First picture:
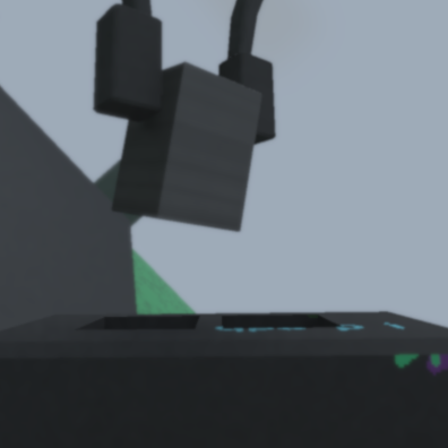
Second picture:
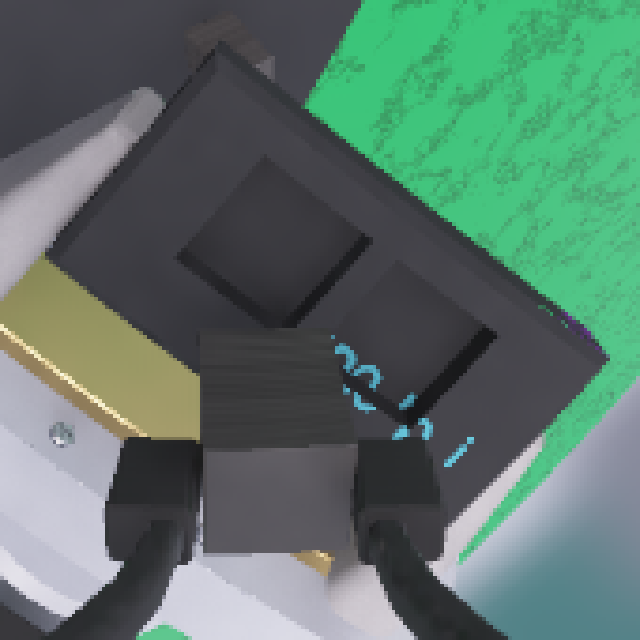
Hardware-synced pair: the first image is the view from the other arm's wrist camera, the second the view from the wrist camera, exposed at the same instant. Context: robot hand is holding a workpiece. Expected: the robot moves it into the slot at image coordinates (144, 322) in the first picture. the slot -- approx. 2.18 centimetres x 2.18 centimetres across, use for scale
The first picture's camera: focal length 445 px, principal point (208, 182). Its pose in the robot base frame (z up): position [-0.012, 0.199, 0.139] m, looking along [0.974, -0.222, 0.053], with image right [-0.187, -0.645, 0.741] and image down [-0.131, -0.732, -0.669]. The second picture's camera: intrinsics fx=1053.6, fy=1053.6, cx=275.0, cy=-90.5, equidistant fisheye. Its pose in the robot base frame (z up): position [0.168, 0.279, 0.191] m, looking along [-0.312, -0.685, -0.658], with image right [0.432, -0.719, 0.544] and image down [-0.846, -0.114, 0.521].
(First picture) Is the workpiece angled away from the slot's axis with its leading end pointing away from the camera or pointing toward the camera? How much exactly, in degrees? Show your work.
If it were straight, the workpiece would be seen about 96° from end-on
It's seen about 90° from end-on
Its rear end leans 96 - 90 = 6° toward the camera, so its leading end points away from the camera
So: Away, 6°

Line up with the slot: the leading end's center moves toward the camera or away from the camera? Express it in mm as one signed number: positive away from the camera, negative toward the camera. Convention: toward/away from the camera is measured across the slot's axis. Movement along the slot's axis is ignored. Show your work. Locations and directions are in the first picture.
The first picture: leading end at (174, 221), slot at (144, 322)
The second picture: leading end at (262, 379), slot at (274, 250)
Let g be the gap along the axis, d the offset away from the first picture's camera, and s the offset to the right in the first picture
s ≈ 5.6 mm
In the first picture it looks 17.8 mm out along the axis: 0.99 g + 0.11 d = 17.8
In the second picture it looks 18.5 mm out along the axis: 0.32 g - 0.81 d + 0.5 s = 18.5
Solving: g = 19.3 mm, d = -11.8 mm
So: 11.8

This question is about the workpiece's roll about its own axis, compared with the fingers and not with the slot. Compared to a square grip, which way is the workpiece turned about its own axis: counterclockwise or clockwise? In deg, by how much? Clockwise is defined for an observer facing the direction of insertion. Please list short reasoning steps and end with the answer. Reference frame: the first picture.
Across its leading end, its midline runs from (131, 214) to (211, 227)
Square in the fingers, that would run from (132, 214) to (210, 227)
So it's rolled about 1° clockwise
So: Clockwise, 1°

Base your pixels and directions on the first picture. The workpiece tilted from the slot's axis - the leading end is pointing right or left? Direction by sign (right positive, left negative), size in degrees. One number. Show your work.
Leading end at (174, 221)
20 mm back along its center line: (191, 118)
If it were straight, that would be at (174, 119)
The difference has a component of 17.0 px right
At about 5.17 px/mm, that's 17.0 / 5.17 = 3.3 mm
Its rear end leans asin(3.3 / 20) = 9° that way, so its leading end points left
So: -9

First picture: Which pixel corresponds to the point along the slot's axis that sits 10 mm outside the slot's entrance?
(145, 272)

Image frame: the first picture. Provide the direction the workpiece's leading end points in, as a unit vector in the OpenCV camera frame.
[-0.16, 0.98, -0.10]

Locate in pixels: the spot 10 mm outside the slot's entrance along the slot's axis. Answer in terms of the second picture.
(273, 272)

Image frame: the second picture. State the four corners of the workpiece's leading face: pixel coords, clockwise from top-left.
(198, 328), (329, 326), (323, 426), (199, 429)

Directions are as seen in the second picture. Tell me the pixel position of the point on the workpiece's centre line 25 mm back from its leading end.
(278, 496)

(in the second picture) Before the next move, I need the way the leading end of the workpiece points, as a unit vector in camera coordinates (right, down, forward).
[-0.08, -0.18, 0.98]

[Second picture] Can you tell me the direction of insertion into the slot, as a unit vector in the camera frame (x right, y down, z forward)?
[0.00, 0.00, 1.00]

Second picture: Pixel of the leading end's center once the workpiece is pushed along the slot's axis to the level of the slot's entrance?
(264, 327)

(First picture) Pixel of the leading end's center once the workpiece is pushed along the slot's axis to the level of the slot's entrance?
(173, 329)
